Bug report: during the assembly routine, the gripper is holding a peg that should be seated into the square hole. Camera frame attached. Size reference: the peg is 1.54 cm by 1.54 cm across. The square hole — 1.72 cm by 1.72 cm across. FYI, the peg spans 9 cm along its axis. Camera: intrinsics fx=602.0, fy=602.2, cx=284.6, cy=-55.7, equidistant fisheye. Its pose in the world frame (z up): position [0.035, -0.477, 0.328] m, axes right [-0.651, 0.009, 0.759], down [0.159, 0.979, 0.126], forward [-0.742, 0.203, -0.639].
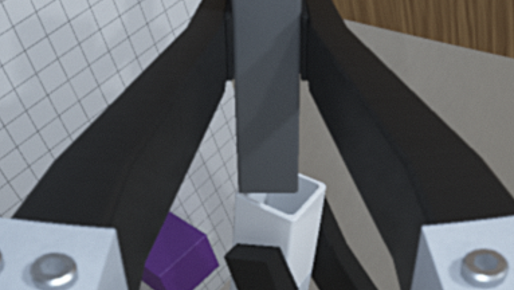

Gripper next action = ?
Tilt the peg's rear end 4.9° to the right and 2.1° toward the viewer, pivoting on its tip. Turn it 31.9° clockwise, as seen from its rear end. Move the peg 4 mm to the right and 8 mm away from the viewer. Then slide it straight in.
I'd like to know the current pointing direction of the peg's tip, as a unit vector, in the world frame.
[-0.02, 1.00, -0.04]
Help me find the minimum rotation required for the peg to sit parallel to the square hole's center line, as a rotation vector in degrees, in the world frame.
[-5, 0, -1]
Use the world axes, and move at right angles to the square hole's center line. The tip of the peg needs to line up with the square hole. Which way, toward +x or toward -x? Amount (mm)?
-x, 9 mm
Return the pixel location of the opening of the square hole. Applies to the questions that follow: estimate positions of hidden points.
x=281, y=189
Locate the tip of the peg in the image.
x=268, y=176
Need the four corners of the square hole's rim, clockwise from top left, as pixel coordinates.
x=239, y=192, x=271, y=164, x=321, y=184, x=292, y=216
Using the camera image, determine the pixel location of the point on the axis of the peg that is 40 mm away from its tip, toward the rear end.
x=266, y=39
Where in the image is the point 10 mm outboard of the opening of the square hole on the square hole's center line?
x=284, y=162
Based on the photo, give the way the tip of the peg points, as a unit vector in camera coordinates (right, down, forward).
[0.00, 0.97, 0.24]
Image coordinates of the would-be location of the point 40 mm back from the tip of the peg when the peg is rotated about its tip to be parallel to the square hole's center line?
x=280, y=42
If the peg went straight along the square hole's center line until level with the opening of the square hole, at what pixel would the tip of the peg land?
x=265, y=206
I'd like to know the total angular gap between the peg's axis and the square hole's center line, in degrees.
5.3°
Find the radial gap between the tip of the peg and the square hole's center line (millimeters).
9 mm
